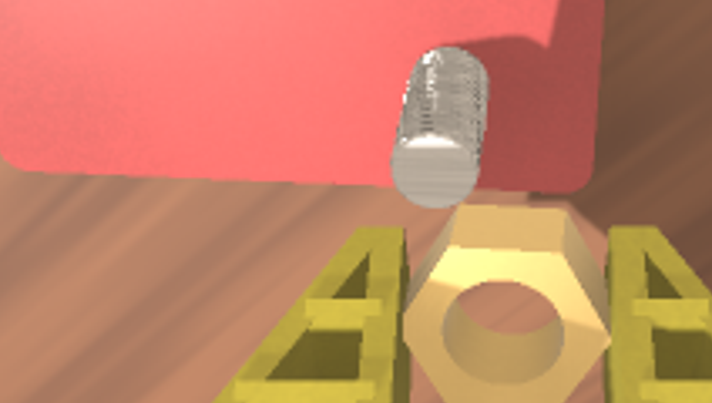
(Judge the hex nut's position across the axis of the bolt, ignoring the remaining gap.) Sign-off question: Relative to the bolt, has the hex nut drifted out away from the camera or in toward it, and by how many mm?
In toward the camera, 6.1 mm

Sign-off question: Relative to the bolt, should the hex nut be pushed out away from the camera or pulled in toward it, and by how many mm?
Out away from the camera, 6.1 mm

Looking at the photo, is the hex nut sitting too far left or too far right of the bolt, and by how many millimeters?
Too far right, 9.0 mm

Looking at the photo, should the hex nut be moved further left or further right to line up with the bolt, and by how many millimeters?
Further left, 9.0 mm

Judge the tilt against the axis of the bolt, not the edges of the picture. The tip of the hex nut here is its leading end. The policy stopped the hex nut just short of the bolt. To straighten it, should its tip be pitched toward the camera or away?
Its tip should be pitched toward the camera.

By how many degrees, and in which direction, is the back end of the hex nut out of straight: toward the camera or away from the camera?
6°, toward the camera
